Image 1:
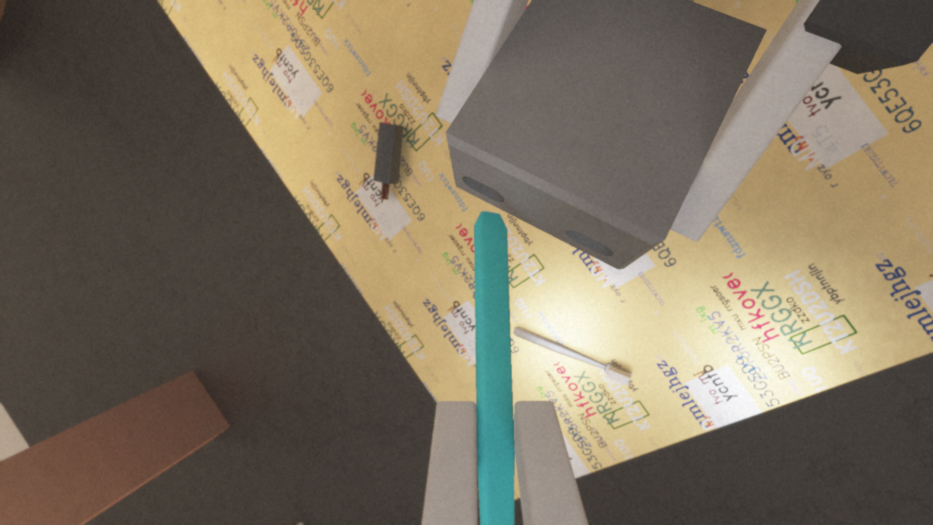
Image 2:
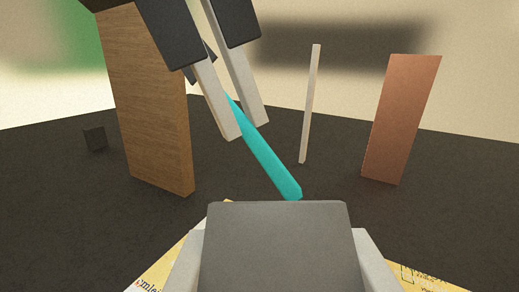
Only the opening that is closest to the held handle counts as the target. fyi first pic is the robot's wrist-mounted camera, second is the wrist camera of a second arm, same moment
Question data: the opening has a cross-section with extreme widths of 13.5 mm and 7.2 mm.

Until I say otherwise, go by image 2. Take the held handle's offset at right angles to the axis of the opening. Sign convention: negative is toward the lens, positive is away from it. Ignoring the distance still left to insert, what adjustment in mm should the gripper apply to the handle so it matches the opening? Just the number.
1
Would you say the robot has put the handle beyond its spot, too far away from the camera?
No
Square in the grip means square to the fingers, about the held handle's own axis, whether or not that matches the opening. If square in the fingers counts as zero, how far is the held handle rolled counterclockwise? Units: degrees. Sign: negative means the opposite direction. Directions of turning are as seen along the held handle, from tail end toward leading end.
-30
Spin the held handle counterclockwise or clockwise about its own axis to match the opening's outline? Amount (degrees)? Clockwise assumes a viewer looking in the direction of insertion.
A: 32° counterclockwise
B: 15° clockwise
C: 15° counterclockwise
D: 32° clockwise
A
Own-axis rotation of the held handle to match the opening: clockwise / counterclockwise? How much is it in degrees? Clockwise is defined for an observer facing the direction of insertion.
32° counterclockwise
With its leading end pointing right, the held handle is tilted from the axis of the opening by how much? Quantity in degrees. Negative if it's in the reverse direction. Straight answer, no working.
30
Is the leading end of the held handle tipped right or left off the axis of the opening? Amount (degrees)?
30° right
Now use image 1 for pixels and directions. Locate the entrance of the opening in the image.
(483, 189)
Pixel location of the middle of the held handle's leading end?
(490, 213)
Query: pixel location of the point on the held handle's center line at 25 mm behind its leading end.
(492, 304)
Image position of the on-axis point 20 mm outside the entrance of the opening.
(446, 249)
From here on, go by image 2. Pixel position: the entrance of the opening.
(310, 212)
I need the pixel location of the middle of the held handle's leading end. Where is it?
(298, 200)
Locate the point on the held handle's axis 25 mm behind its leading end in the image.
(270, 163)
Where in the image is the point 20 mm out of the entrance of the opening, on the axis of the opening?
(305, 174)
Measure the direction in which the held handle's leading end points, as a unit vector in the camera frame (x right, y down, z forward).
[0.51, 0.70, -0.51]
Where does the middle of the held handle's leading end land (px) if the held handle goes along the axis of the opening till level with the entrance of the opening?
(299, 211)
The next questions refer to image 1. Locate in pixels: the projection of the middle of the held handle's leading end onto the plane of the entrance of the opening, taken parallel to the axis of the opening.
(499, 197)
